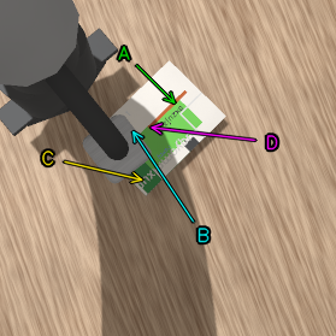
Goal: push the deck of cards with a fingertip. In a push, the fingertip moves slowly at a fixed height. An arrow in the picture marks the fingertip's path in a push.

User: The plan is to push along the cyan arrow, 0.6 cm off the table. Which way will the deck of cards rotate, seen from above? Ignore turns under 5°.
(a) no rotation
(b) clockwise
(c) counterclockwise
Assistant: b
